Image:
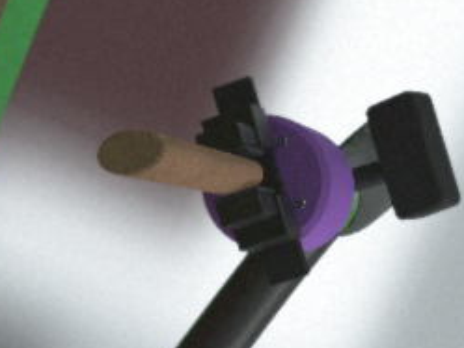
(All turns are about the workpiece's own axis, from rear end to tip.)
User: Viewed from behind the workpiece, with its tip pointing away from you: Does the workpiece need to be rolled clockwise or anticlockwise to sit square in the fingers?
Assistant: Clockwise
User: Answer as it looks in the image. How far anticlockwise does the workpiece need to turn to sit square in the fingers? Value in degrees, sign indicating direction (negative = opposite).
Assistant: 8
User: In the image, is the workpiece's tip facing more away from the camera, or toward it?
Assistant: Toward
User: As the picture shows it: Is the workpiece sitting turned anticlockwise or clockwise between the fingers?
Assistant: Clockwise
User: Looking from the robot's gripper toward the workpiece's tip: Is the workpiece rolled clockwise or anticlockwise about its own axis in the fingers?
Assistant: Anticlockwise
